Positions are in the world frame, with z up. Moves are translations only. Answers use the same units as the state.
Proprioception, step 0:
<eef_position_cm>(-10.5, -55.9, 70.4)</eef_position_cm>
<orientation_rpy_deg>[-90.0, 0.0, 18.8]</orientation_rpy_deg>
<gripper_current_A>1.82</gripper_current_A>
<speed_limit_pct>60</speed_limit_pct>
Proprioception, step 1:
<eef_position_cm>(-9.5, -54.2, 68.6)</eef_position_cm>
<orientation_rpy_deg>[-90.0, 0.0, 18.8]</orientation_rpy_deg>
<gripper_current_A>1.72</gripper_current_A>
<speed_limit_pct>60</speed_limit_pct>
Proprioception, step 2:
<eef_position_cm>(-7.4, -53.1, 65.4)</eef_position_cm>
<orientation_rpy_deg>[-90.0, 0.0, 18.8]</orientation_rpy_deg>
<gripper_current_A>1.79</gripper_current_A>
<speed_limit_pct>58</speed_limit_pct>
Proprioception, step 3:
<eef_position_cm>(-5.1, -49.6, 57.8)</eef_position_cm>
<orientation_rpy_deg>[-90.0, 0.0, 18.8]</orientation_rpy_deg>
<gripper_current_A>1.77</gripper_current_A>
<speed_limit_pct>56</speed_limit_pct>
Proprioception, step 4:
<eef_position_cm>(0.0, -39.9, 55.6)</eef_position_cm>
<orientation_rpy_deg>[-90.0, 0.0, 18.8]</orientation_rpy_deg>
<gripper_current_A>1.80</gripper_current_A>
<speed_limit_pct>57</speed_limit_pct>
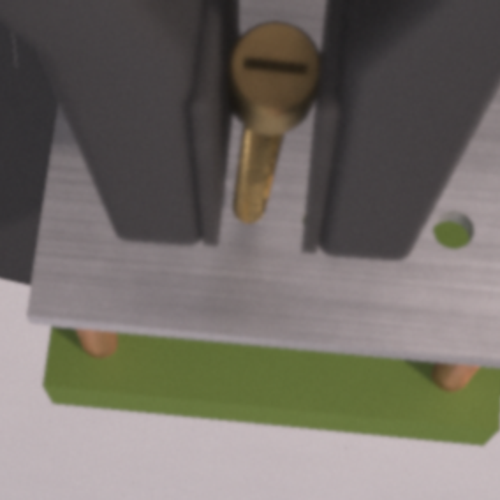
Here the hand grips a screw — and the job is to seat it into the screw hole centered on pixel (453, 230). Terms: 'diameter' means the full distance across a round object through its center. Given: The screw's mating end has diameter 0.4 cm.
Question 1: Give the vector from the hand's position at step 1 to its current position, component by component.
(9.5, 14.3, -13.0)

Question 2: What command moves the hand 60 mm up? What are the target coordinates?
(0.0, -39.9, 61.6)
